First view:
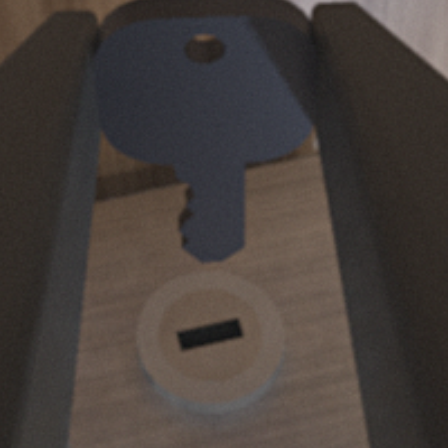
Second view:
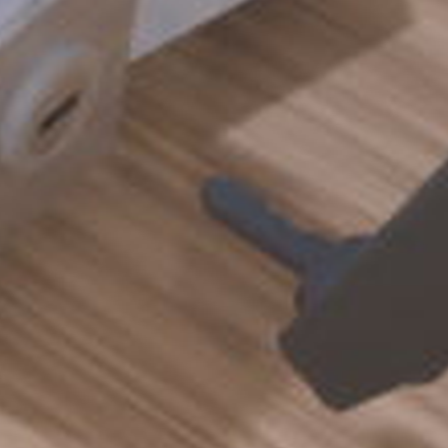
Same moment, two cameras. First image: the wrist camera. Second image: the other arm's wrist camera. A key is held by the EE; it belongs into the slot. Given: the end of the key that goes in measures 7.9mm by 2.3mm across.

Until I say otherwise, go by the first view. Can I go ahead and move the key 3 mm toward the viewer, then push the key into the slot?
No. That move goes the wrong way. Tilt the key's back end 2.1 degrees toward the viewer, pivoting on its leading end. Turn it 13.7 degrees anticlockwise, as seen from its back end. Move the key 3 mm away from the viewer. Then guide it straight in.

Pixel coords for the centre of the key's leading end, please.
(211, 254)

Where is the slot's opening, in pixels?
(210, 334)

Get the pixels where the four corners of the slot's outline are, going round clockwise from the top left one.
(175, 332), (238, 317), (244, 337), (181, 351)

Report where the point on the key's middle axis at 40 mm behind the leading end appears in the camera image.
(203, 12)

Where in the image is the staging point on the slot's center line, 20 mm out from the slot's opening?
(208, 252)

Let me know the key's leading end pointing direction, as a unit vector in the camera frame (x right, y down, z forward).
[0.07, 0.69, 0.72]

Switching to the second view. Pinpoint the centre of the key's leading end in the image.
(205, 184)

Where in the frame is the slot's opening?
(58, 113)

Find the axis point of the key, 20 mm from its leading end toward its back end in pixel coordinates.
(326, 265)

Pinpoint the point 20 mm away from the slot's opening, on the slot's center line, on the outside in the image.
(172, 185)

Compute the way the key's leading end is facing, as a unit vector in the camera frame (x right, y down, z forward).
[-0.74, -0.57, 0.36]

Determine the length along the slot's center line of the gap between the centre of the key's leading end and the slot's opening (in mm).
25 mm

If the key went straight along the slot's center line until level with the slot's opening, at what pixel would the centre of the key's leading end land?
(63, 95)

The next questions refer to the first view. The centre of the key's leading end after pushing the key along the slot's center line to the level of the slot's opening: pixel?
(212, 357)

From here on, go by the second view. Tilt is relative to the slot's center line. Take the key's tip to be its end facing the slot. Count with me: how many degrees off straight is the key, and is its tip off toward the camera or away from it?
1.6 degrees, toward the camera.

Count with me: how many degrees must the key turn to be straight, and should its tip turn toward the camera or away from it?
1.6 degrees, away from the camera.
